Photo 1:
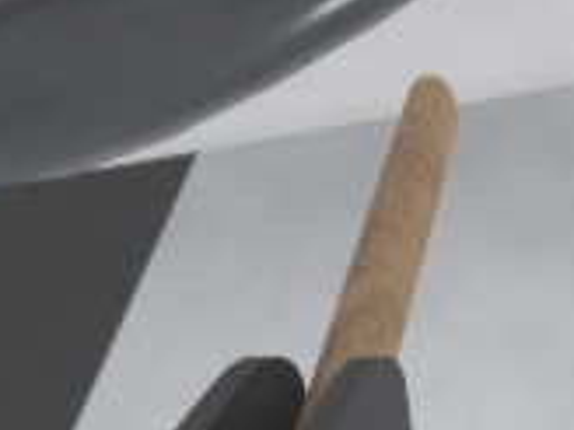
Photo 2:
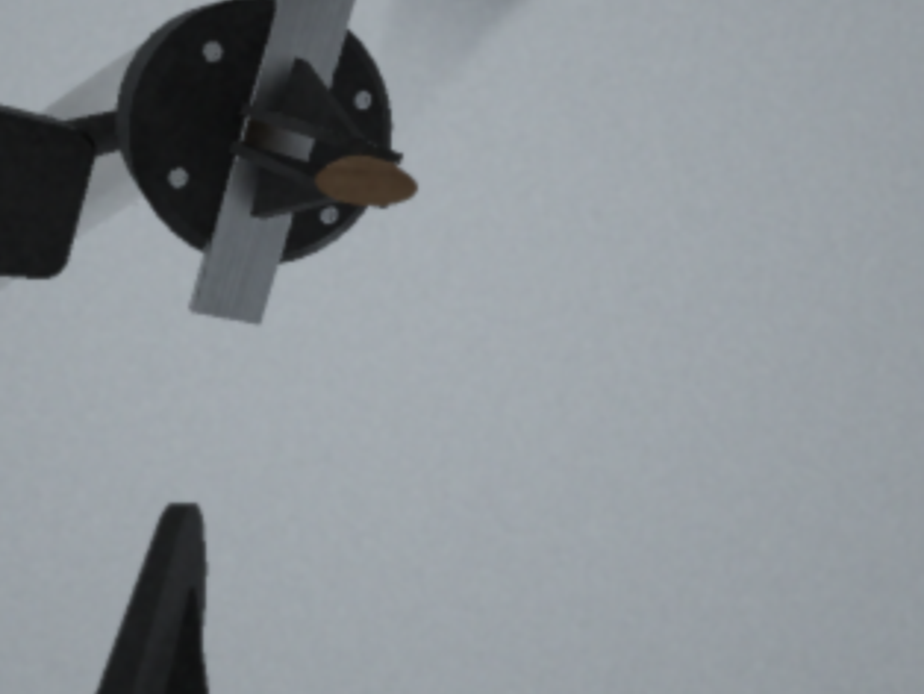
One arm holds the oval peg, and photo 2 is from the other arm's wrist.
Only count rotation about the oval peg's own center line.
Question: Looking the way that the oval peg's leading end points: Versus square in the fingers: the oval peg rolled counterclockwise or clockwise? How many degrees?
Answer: Clockwise, 12°

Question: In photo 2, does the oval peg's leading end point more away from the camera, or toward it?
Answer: Toward

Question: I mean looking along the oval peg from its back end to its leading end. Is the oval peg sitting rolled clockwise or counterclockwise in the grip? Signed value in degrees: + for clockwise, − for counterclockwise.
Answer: +12

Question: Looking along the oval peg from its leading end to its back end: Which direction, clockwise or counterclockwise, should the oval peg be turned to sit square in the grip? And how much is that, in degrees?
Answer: Clockwise, 12°

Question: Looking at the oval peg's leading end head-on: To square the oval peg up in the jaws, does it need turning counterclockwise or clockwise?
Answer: Clockwise
